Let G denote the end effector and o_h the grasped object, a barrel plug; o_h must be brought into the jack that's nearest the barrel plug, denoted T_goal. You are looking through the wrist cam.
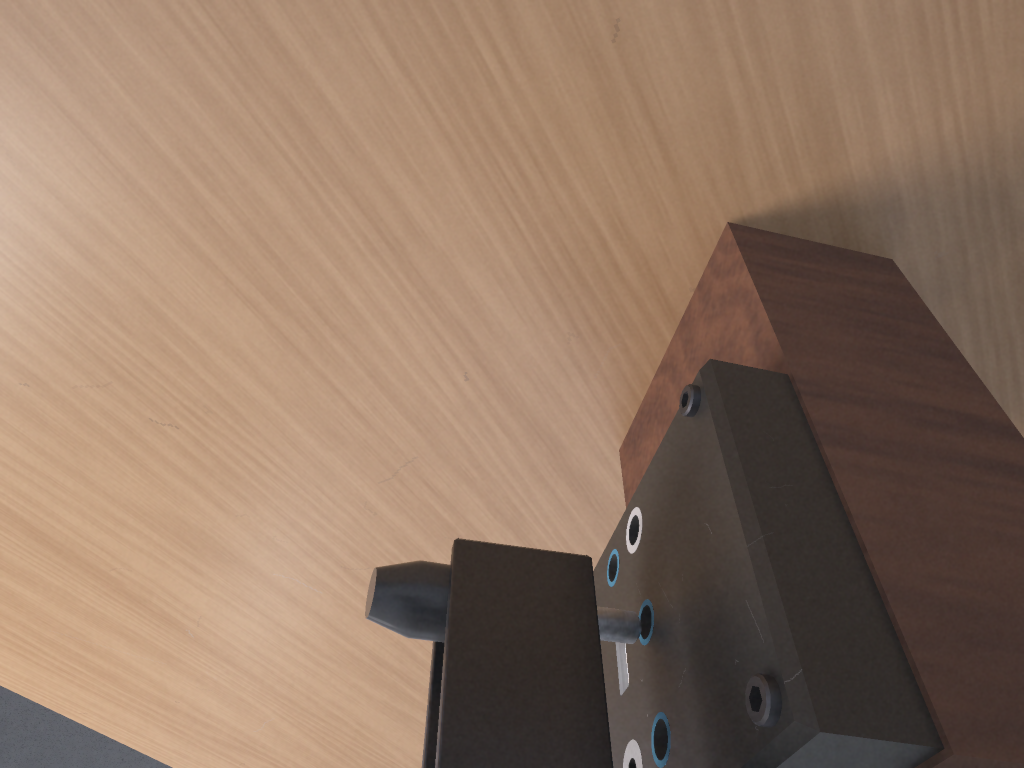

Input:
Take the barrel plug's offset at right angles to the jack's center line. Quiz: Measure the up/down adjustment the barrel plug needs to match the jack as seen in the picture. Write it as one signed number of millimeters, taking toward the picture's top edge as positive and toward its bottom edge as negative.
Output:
+1.3 mm
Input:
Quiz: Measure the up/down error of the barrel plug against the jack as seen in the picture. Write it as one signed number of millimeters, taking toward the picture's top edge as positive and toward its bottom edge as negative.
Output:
-1.3 mm
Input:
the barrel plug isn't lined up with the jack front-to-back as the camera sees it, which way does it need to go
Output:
forward, toward the camera
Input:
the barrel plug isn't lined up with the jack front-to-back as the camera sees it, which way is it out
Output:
back, away from the camera
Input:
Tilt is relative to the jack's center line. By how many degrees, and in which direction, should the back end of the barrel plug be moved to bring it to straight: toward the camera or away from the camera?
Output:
8°, away from the camera
